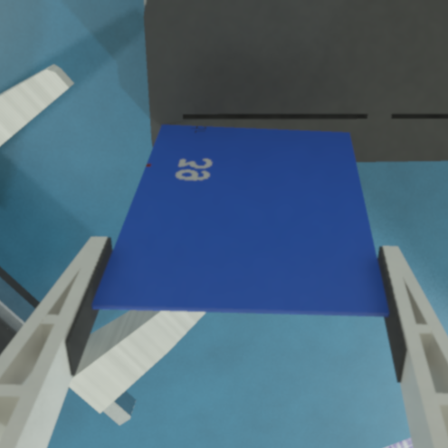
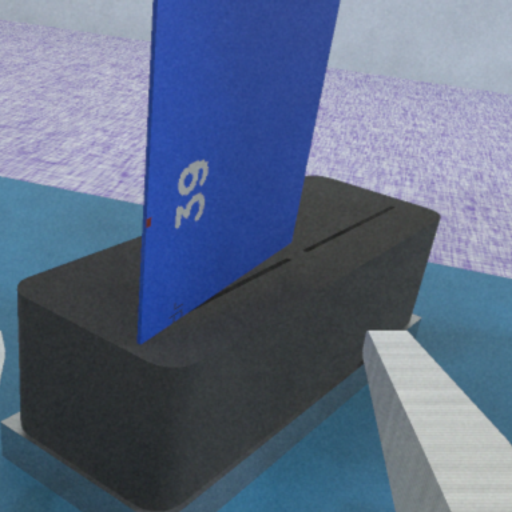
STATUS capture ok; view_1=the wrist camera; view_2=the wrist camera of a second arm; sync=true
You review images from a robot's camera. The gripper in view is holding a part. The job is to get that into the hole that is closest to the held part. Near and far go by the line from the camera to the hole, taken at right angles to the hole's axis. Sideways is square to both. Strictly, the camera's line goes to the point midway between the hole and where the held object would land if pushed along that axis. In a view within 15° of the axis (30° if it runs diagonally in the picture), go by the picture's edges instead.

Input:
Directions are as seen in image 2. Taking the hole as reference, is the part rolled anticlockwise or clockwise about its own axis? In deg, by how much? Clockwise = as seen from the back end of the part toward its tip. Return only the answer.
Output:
0°

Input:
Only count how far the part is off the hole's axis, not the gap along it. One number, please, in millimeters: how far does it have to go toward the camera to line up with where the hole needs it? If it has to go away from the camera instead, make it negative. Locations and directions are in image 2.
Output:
-7.0 mm

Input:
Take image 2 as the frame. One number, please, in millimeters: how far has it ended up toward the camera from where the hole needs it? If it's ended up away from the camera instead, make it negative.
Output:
+7.0 mm

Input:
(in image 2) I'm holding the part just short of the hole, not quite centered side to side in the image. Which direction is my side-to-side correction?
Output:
Rightward.

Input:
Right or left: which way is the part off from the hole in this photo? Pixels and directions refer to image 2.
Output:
It's off to the left.

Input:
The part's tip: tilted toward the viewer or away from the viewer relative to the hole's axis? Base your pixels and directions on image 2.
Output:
Away

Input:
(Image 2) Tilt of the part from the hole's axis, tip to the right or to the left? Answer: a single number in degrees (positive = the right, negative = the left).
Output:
0
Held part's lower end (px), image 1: [256, 129]
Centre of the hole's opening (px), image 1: [277, 116]
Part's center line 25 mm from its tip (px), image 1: [253, 167]
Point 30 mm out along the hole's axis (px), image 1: [293, 150]
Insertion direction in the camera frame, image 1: [-0.17, -0.48, 0.86]
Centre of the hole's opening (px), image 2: [227, 290]
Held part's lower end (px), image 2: [222, 288]
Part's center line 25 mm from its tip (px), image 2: [236, 184]
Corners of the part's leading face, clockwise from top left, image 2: [141, 340], [285, 243], [288, 245], [145, 342]
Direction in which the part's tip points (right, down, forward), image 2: [-0.08, 0.75, 0.65]
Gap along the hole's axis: 3.8 mm
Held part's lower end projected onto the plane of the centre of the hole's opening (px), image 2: [219, 303]
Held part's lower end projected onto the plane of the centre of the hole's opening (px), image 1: [255, 125]

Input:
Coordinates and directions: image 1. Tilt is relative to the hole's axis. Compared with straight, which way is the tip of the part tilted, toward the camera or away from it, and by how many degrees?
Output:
Toward the camera, 2°

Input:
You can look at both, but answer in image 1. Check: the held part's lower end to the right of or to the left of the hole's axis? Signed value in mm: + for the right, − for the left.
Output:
-7.1
